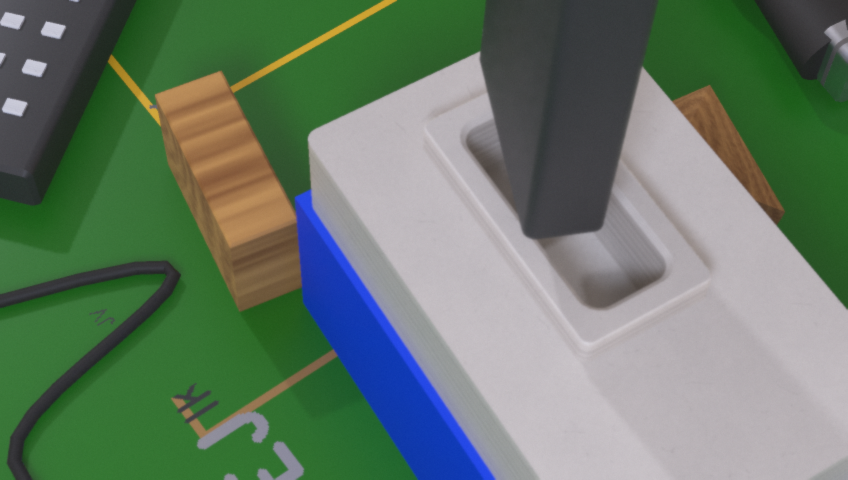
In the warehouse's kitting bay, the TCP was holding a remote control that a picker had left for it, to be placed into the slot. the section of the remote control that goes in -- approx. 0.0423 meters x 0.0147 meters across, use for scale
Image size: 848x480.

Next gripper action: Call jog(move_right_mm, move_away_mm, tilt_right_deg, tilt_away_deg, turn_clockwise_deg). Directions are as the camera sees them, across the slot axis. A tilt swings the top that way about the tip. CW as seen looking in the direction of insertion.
jog(6.2, -4.1, -1, -1, -21)
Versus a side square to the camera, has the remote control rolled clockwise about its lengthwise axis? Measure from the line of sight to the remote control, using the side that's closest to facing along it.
No
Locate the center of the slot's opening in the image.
(564, 198)
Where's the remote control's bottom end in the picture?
(539, 141)
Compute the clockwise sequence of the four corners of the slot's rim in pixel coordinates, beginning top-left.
(458, 131), (537, 93), (675, 267), (593, 311)
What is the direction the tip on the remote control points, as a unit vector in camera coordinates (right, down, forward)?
[-0.04, 0.53, 0.85]
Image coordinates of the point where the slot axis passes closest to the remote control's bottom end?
(570, 165)
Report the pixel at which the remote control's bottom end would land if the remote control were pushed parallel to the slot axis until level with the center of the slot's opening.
(534, 175)
